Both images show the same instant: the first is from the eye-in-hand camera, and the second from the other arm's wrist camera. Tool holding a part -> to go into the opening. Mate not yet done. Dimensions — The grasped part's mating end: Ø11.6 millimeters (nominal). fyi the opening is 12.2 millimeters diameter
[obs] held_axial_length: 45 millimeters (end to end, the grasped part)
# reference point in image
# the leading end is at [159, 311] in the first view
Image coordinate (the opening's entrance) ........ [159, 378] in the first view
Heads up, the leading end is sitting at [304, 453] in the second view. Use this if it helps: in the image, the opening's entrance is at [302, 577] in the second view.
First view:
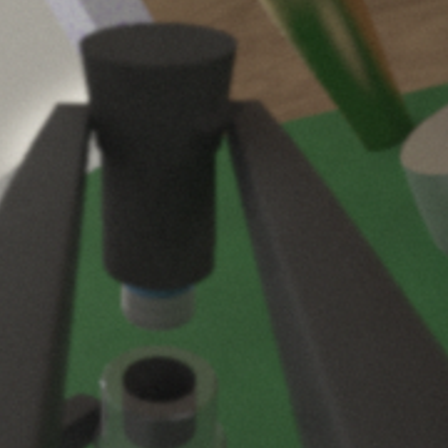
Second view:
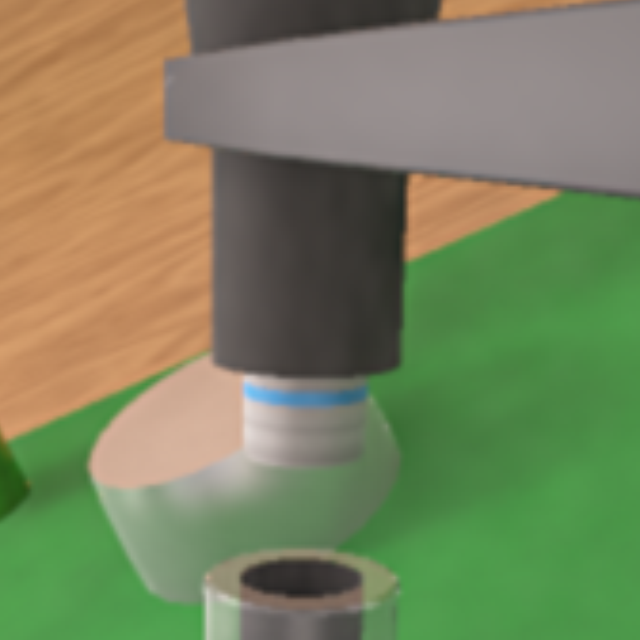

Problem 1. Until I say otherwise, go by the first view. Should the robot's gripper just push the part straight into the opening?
Yes. It's lined up and straight, so push it straight in.
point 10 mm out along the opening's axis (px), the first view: [159, 324]
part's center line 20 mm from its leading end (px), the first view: [158, 195]
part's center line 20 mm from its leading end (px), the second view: [308, 240]
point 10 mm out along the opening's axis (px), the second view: [304, 478]
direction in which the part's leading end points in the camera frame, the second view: [-0.01, 0.96, 0.29]
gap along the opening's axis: 12 mm
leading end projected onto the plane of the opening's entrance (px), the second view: [302, 577]
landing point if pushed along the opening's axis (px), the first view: [159, 378]

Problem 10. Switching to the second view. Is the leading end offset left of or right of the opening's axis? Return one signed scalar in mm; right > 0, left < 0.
0

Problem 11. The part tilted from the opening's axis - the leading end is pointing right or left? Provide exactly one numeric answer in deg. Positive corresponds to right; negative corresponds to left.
0
